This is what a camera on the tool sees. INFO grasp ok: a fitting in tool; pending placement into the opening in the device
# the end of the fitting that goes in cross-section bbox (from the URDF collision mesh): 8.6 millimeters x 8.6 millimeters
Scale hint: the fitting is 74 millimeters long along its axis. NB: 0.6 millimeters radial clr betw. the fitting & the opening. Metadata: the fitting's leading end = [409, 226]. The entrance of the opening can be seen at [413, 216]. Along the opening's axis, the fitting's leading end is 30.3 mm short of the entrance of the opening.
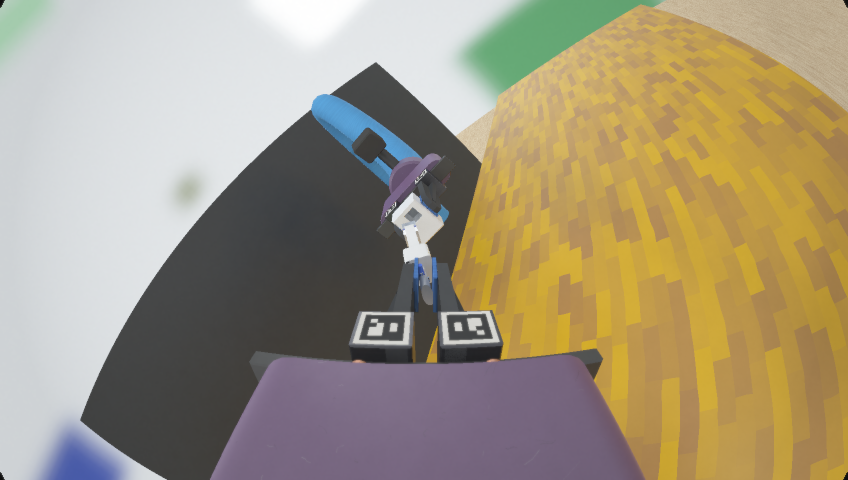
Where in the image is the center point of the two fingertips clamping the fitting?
[425, 273]

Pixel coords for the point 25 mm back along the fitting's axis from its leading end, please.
[414, 244]

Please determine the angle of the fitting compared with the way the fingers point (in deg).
10

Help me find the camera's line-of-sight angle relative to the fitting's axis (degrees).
25

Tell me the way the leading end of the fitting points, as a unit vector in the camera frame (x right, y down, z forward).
[-0.15, -0.44, 0.88]

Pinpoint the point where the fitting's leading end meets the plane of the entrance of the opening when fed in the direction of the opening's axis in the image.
[408, 212]

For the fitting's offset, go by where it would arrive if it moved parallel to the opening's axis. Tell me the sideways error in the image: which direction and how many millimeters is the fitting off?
Left, 3.2 mm

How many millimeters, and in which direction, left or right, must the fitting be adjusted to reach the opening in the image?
3.2 mm, right

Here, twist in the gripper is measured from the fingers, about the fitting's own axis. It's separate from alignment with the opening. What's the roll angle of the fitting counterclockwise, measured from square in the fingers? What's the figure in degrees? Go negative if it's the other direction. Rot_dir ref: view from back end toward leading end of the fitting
13

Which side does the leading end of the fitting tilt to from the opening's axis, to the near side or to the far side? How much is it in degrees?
4 degrees to the near side

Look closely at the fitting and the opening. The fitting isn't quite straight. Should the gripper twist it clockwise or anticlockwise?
anticlockwise

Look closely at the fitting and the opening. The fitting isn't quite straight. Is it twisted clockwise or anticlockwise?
clockwise

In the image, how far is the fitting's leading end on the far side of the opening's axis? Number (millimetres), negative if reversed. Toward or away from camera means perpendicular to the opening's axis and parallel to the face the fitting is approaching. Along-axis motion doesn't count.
-3.2

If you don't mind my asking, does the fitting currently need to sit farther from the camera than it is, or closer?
farther

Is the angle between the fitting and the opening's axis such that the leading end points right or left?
Left
